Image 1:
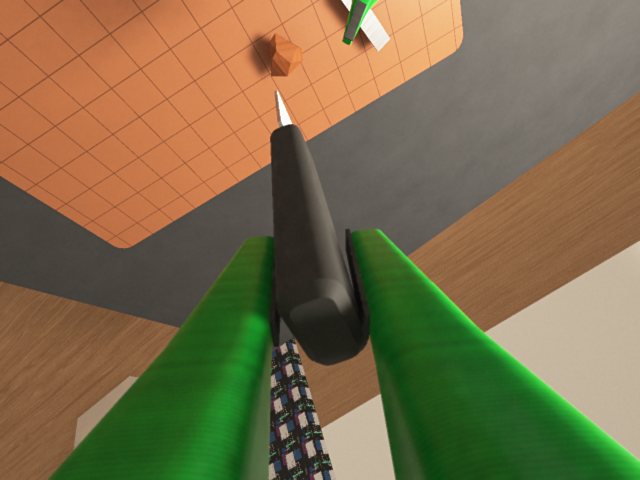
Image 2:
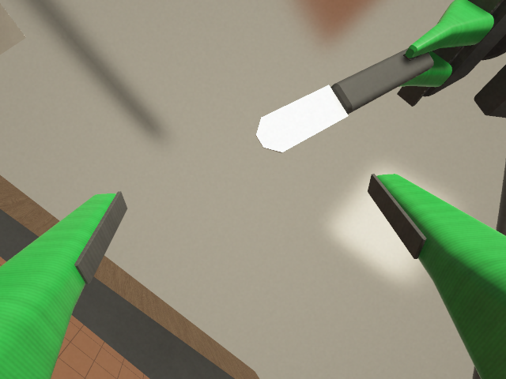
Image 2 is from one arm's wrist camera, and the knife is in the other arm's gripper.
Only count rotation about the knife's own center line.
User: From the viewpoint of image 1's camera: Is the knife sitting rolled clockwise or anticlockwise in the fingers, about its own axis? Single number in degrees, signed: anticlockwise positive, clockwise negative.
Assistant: 19

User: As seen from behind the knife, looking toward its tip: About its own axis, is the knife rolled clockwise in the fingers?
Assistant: no

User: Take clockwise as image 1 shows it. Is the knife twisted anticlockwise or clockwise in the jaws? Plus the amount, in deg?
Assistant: anticlockwise, 19°

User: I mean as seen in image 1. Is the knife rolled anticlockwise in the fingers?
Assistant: yes
